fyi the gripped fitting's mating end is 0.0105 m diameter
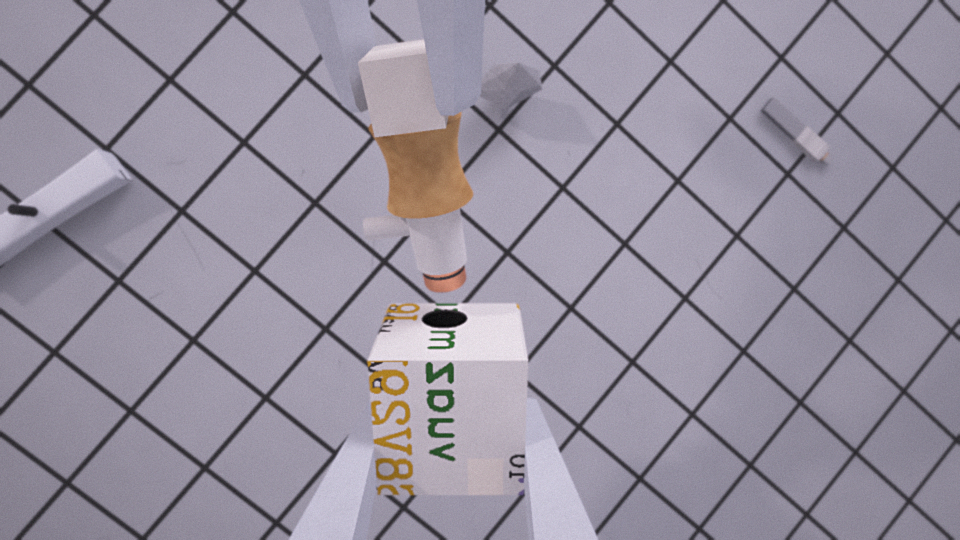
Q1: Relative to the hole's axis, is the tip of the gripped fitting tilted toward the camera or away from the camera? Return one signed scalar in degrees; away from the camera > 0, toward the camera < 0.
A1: 10

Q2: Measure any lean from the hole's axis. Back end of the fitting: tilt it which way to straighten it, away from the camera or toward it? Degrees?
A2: Away from the camera, 10°

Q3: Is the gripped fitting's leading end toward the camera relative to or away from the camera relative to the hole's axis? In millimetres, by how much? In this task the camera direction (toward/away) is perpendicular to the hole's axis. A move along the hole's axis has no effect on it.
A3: 2 mm away

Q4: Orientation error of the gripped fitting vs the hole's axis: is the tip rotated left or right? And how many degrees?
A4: 8° right

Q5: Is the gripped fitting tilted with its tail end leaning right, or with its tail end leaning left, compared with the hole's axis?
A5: left

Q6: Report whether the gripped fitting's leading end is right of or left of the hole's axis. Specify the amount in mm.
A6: 1 mm right

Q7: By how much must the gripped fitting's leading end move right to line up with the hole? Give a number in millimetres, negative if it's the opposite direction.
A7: -1

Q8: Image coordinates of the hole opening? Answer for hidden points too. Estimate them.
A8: [444, 318]

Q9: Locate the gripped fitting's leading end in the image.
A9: [445, 281]

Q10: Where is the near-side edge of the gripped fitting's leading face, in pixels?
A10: [446, 292]

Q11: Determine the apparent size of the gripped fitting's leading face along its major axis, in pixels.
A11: 40

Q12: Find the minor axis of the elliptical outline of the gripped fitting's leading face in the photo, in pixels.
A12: 20

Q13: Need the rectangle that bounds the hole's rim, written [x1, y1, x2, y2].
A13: [423, 309, 465, 327]

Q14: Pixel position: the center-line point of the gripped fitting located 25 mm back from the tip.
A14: [428, 188]

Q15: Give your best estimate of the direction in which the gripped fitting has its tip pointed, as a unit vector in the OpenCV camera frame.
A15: [0.13, 0.86, 0.50]

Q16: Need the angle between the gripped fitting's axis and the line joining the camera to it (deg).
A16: 59

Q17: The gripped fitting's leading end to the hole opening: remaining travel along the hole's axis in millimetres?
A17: 9 mm

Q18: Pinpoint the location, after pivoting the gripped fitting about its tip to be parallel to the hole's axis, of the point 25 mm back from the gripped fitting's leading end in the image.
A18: [443, 181]

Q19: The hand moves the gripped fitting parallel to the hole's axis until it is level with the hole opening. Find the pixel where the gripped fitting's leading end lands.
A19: [446, 315]
